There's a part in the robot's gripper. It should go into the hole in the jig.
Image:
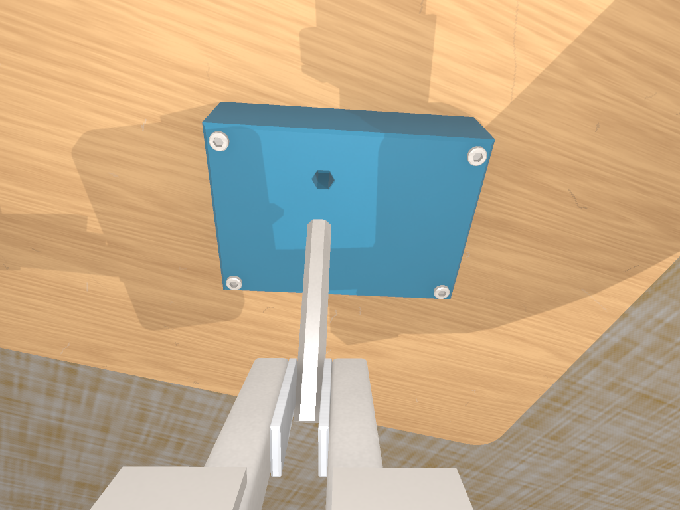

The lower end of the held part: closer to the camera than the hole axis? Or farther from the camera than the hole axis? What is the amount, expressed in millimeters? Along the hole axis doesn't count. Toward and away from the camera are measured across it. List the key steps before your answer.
Leading end at (319, 224), hole at (323, 180)
Gap along the axis ≈ 20.0 mm
Pushed straight in, it lands at (321, 197)
Its miss has a component of 17.3 px farther from the camera
Scale that way ≈ 2.53 px/mm
Offset = 17.3 / 2.53 = 6.8 mm
=> farther, 6.8 mm

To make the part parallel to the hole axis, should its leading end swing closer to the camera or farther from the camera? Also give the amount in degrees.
farther, 29°

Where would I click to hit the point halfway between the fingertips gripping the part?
(310, 376)

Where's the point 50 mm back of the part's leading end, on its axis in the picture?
(310, 383)

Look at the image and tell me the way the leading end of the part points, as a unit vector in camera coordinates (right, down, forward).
[0.03, -0.90, 0.44]

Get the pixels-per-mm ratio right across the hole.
2.8

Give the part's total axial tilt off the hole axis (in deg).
29°
